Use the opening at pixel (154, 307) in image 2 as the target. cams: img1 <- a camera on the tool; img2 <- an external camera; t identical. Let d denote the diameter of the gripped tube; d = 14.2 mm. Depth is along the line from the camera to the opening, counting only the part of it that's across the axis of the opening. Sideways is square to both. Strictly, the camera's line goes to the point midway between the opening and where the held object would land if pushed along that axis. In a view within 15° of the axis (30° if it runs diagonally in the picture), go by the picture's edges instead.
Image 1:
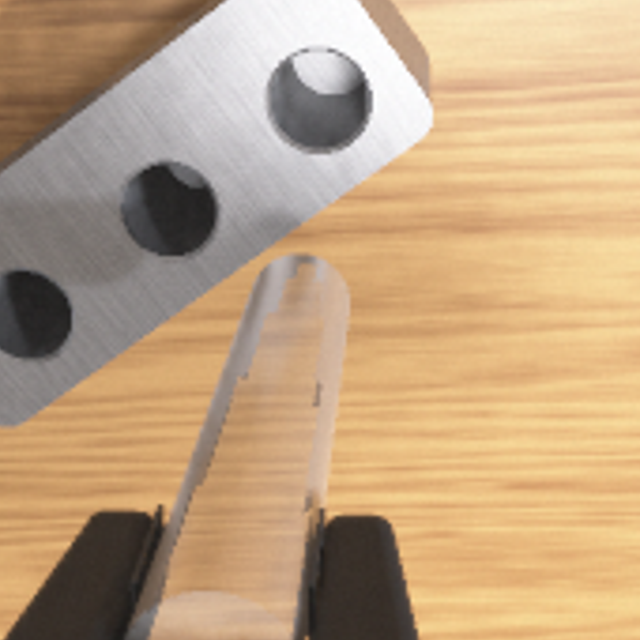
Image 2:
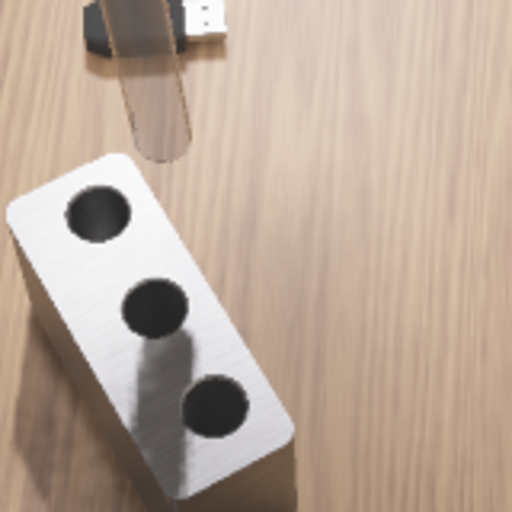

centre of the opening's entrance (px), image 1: (167, 212)
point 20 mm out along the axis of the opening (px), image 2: (148, 272)
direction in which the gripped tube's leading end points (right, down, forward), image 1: [0.02, -0.33, 0.94]
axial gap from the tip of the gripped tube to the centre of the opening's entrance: 0.0431 m
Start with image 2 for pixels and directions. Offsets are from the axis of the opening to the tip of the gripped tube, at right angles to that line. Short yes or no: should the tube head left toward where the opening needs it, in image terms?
Yes
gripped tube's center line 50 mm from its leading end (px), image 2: (139, 26)
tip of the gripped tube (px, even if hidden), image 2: (163, 139)
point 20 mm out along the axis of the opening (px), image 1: (149, 244)
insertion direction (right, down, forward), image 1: [0.02, -0.37, 0.93]
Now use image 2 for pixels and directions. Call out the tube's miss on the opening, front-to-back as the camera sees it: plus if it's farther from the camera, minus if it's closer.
+23.5 mm
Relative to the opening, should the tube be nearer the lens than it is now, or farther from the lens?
Nearer
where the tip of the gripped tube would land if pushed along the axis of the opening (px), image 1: (317, 222)
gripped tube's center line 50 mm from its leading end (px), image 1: (271, 419)
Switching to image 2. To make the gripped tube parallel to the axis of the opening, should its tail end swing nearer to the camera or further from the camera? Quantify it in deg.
nearer, 1 deg
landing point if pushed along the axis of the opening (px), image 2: (175, 222)
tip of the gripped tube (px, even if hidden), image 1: (300, 301)
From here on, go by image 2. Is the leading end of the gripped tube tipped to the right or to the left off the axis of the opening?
right
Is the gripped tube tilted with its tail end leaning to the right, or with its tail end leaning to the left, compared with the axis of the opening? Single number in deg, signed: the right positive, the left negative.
-2
